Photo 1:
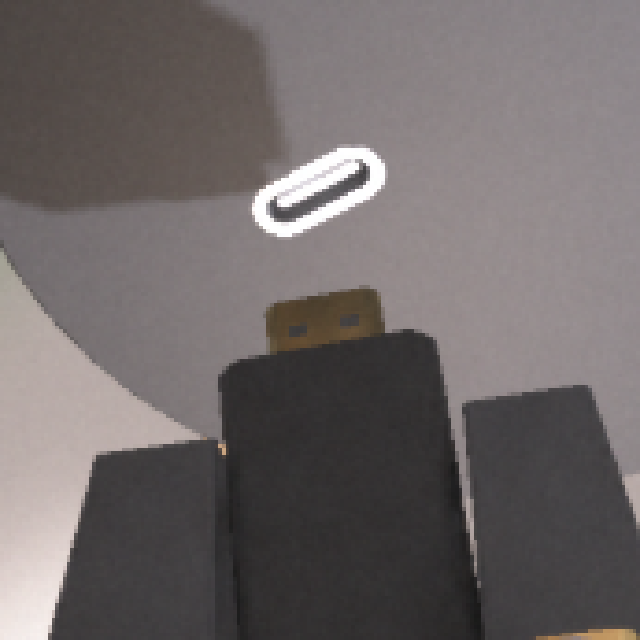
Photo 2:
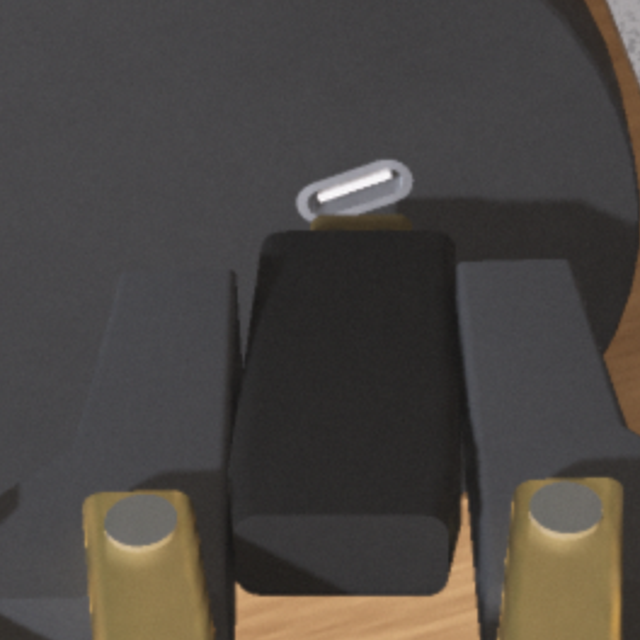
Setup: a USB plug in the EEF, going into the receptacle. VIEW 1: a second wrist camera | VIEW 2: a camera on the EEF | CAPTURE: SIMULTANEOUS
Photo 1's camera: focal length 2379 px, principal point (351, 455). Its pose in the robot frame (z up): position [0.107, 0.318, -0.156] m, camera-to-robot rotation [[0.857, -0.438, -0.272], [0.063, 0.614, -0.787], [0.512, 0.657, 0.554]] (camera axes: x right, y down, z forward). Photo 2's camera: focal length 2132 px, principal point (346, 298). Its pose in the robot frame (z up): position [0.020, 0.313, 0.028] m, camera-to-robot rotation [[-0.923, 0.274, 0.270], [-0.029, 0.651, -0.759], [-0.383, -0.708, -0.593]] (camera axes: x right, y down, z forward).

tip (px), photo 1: (322, 304)
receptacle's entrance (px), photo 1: (318, 191)
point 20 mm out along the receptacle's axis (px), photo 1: (321, 356)
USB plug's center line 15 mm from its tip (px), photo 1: (341, 463)
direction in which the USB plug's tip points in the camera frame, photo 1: [-0.09, -0.75, 0.65]
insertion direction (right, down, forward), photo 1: [-0.02, -0.64, 0.77]
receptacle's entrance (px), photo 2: (354, 192)
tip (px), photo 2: (361, 226)
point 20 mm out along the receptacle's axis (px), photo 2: (360, 344)
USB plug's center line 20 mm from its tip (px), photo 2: (353, 353)
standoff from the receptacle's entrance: 9 mm
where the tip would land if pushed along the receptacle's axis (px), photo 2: (358, 159)
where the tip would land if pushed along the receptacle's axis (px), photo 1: (321, 230)
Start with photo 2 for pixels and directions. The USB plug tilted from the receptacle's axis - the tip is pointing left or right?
right
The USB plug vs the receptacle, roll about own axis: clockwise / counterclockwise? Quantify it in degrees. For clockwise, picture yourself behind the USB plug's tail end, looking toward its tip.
21 deg clockwise
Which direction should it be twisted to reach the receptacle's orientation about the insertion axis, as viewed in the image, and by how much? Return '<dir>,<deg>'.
counterclockwise,21
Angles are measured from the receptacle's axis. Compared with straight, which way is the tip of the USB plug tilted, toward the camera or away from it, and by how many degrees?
Away from the camera, 10°
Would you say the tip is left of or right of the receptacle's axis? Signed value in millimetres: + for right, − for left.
0
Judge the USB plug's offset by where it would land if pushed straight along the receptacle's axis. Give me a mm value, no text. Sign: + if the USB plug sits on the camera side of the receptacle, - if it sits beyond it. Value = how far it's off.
3
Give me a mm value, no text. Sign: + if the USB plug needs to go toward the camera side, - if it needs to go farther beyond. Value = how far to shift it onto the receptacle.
-3
